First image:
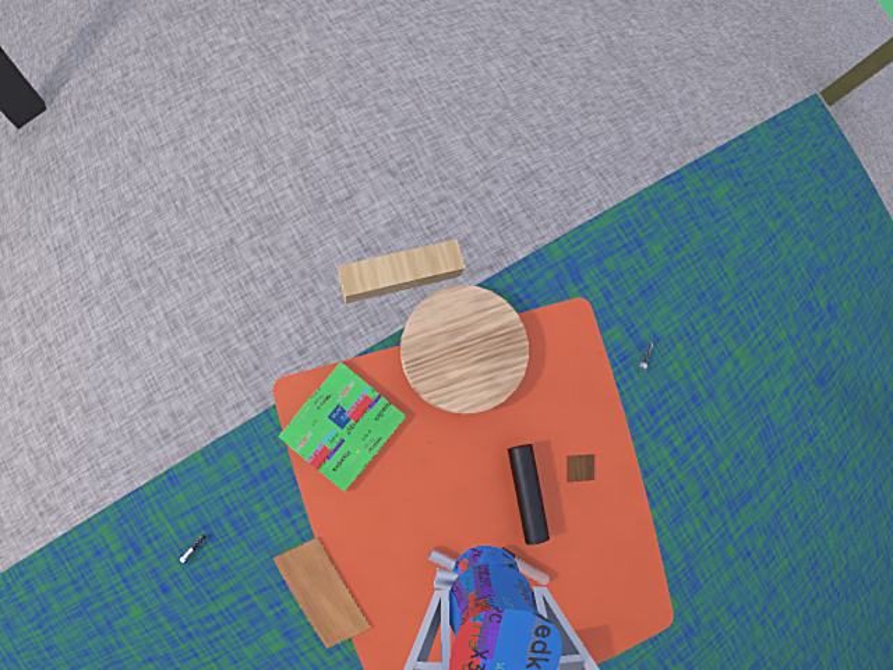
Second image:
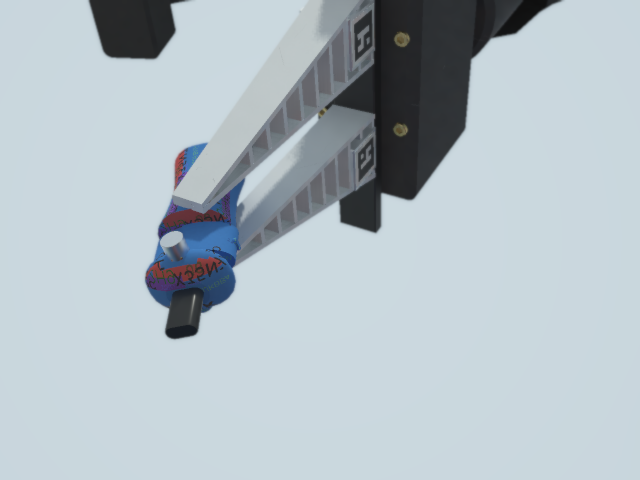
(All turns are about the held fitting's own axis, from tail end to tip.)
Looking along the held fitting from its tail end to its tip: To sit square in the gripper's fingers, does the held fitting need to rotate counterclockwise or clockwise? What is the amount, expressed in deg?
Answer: counterclockwise, 11°

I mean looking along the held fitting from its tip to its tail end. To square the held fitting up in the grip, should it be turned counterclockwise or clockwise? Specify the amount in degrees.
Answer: clockwise, 11°

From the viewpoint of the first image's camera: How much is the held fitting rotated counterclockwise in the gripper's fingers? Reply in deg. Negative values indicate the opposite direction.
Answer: -11

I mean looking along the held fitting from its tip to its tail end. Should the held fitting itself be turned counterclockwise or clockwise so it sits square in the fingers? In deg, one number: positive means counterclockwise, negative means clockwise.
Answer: -11
